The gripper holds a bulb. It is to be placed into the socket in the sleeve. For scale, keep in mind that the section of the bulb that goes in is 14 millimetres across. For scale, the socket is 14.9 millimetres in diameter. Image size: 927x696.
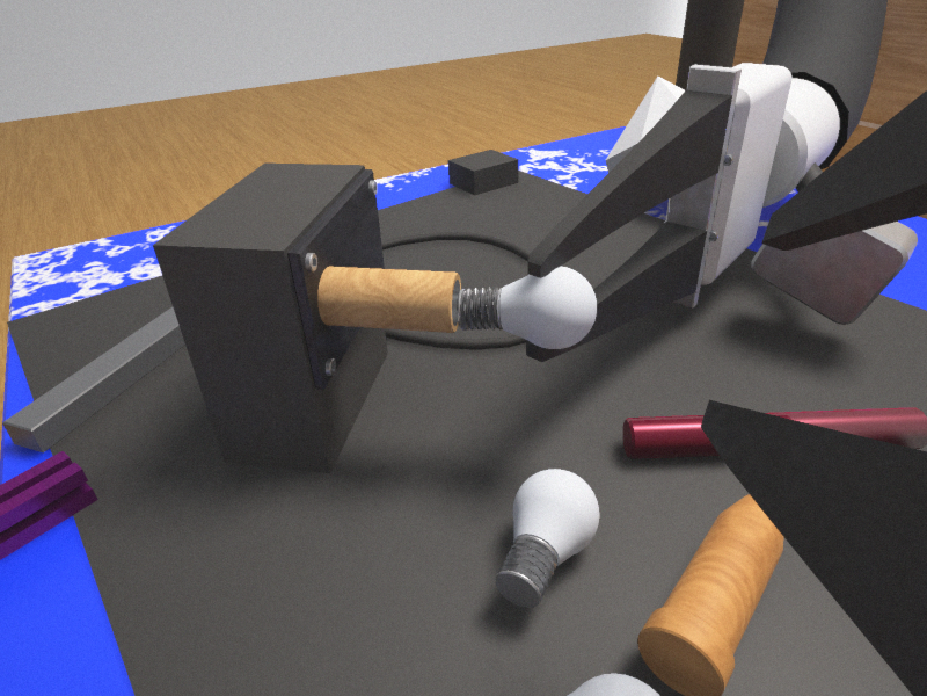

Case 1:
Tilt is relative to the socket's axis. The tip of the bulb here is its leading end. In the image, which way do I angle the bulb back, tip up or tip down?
Tip up

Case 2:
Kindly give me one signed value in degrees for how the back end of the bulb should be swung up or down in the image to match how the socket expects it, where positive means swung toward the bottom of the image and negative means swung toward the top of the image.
+4°

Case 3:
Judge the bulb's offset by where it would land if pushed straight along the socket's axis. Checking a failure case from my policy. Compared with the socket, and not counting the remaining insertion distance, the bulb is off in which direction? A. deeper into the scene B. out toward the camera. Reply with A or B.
A

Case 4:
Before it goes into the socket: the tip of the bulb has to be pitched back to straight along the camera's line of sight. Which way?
Toward the lens

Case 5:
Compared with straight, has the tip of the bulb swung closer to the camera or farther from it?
farther

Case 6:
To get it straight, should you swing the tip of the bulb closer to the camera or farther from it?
closer

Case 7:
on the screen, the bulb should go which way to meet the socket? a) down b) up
b

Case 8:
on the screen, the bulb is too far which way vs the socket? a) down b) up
a
